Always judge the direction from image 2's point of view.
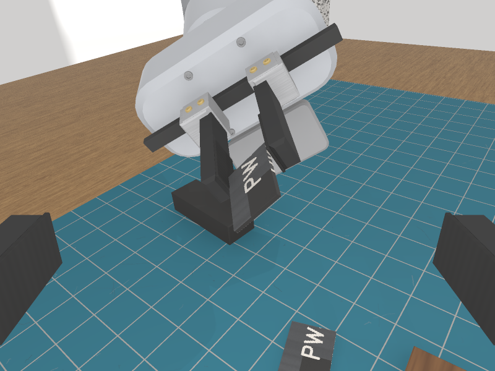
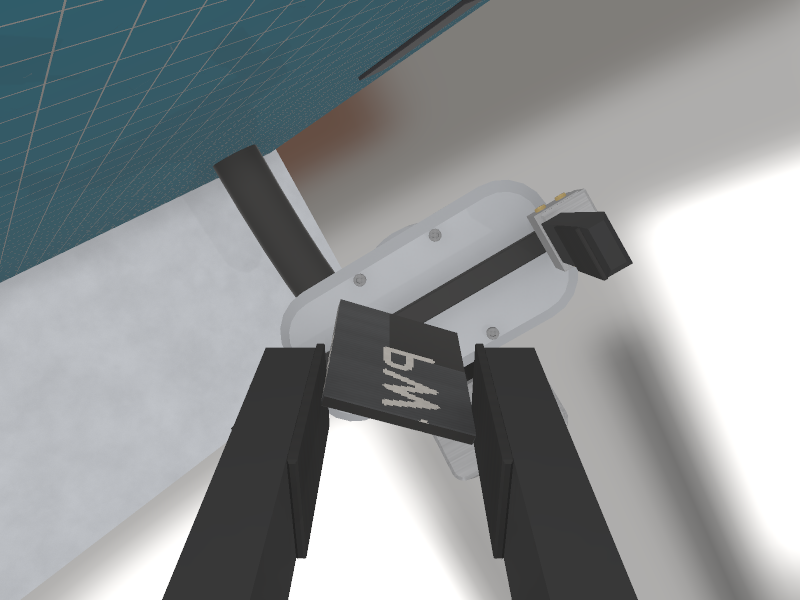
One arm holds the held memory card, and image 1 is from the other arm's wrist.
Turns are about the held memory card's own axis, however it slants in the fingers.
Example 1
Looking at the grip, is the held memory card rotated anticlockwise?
no
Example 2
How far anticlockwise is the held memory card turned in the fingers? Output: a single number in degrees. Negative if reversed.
-18
